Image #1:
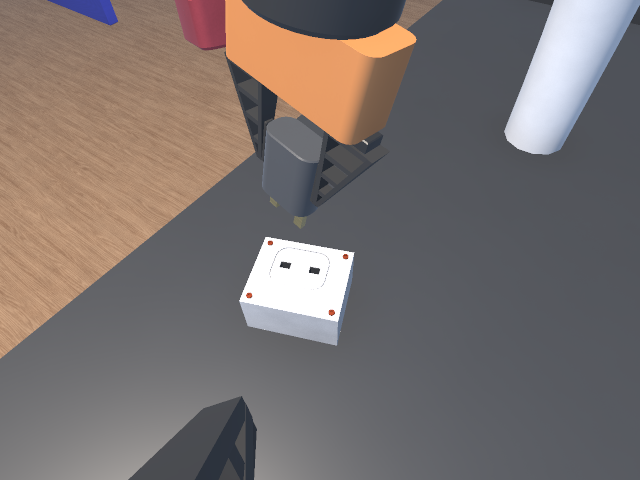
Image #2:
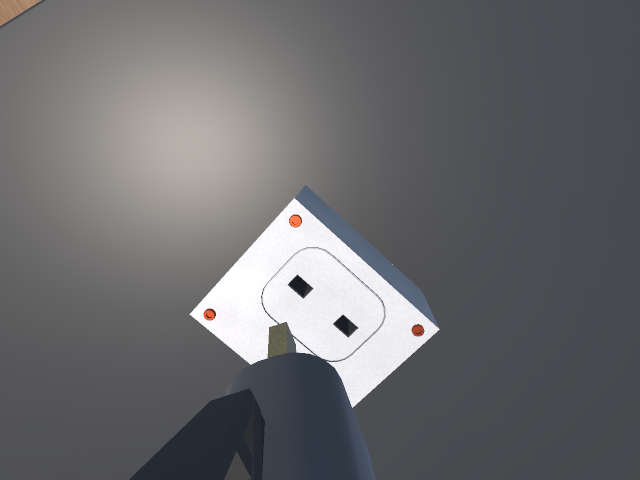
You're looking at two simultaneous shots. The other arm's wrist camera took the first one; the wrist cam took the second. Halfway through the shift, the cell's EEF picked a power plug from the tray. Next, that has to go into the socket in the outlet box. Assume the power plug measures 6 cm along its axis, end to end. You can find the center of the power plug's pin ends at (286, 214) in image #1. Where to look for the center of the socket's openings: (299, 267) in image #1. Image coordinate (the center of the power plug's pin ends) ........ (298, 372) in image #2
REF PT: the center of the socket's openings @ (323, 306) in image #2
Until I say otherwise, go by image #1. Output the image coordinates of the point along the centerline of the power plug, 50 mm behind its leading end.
(296, 153)
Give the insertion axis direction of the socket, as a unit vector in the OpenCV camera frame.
[0.02, 0.61, 0.79]
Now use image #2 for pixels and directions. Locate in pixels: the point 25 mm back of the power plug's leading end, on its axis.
(303, 466)
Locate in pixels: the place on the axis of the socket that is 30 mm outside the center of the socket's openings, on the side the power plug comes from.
(316, 348)
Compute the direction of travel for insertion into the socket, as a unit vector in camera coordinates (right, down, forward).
[0.06, -0.24, 0.97]
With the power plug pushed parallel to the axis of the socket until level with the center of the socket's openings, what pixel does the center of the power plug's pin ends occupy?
(316, 289)
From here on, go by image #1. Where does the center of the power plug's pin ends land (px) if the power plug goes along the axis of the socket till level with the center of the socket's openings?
(292, 262)
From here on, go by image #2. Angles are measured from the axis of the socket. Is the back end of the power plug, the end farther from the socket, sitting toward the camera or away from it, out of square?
Away from it
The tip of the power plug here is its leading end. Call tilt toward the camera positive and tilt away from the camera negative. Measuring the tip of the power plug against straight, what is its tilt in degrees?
+4.8°
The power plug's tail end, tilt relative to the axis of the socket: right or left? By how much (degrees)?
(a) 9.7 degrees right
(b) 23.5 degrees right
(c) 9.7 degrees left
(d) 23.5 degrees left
a
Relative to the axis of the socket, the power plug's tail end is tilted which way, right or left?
Right
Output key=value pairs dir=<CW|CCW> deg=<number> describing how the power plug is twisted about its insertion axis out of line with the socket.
dir=CW deg=30.2
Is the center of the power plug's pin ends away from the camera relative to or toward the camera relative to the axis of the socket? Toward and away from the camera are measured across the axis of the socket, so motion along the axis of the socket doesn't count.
Toward
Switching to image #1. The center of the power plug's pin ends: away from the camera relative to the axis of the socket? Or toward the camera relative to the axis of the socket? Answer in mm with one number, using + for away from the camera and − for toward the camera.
5.2
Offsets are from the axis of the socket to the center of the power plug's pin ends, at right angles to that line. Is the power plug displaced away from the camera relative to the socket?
Yes
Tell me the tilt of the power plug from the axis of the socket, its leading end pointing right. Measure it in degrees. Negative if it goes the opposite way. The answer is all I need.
-10.5
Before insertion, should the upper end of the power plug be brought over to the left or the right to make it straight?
left
